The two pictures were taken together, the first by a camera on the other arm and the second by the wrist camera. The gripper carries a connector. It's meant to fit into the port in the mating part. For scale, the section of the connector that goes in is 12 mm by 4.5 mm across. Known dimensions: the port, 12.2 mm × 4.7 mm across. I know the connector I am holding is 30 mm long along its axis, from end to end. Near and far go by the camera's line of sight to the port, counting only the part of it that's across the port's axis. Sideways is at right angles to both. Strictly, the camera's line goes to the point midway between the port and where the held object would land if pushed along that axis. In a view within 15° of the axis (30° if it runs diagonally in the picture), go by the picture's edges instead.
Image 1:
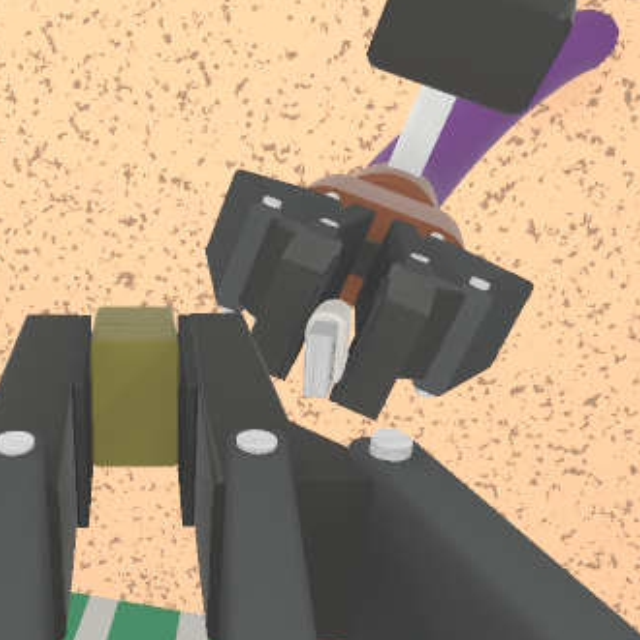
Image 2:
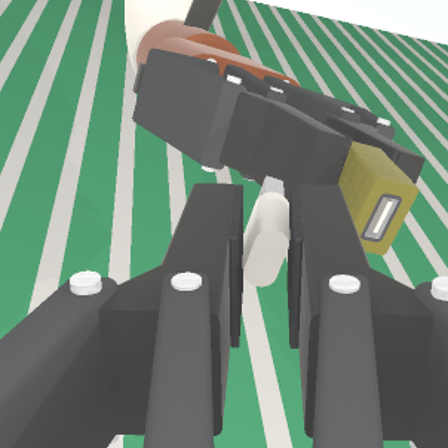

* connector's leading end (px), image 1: [317, 367]
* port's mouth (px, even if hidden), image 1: [134, 363]
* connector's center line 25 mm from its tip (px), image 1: [330, 335]
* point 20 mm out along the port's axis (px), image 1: [134, 337]
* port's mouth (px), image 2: [381, 218]
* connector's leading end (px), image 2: [266, 199]
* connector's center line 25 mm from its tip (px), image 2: [266, 247]
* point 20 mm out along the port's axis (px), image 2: [415, 260]
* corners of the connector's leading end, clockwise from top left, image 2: [266, 175], [283, 180], [267, 223], [250, 218]
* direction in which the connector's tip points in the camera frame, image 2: [0.03, -0.46, 0.89]
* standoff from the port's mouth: 0.8 mm
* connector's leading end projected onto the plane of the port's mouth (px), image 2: [265, 198]
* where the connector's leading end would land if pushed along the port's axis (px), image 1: [317, 368]
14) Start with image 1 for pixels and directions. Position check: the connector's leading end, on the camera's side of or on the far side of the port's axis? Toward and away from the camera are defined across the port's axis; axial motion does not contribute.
far side
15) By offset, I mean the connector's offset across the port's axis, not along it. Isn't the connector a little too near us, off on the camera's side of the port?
No
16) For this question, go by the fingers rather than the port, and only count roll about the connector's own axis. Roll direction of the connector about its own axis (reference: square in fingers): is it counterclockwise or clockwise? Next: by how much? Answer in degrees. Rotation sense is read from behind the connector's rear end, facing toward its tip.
clockwise, 18°
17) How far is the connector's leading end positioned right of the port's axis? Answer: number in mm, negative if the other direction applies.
30.8
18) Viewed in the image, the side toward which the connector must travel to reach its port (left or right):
Left
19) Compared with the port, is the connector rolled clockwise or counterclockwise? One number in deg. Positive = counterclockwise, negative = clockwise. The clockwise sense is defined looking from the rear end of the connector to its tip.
2
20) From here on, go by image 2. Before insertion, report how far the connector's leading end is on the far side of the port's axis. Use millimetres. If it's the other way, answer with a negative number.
-26.2
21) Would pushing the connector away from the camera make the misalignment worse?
No
